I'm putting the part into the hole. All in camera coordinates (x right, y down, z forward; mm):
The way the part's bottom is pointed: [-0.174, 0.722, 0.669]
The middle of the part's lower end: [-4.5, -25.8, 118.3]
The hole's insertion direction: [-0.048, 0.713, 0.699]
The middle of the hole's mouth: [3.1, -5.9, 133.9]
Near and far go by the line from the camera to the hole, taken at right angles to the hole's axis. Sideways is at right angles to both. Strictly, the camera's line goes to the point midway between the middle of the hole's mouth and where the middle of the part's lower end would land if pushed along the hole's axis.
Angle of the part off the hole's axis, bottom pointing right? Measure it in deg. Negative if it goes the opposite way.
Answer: -7
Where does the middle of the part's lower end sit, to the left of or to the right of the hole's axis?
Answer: left
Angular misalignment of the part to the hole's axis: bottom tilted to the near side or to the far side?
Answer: near side
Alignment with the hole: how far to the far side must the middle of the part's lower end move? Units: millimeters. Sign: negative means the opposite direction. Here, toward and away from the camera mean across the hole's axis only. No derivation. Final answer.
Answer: -2.6
